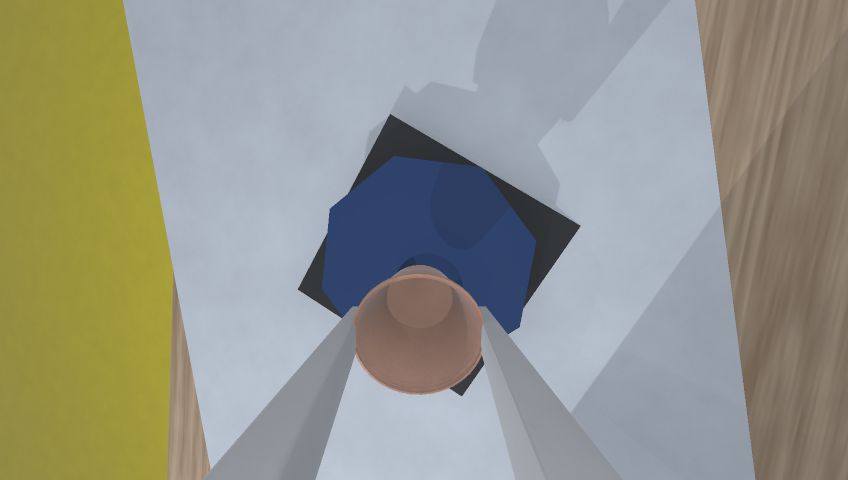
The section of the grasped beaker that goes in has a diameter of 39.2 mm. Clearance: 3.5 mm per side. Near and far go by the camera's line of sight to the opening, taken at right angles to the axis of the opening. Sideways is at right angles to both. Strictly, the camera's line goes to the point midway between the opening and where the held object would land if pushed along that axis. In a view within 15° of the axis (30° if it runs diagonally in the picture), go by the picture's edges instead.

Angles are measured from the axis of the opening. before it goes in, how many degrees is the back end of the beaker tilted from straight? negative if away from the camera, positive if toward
-2°
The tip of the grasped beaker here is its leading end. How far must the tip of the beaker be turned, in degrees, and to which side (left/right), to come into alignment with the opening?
12 degrees, right
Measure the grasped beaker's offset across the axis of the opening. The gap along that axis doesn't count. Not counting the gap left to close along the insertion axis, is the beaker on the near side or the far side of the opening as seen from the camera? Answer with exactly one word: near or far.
near
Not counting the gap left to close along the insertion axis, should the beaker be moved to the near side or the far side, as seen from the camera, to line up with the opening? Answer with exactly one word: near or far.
far
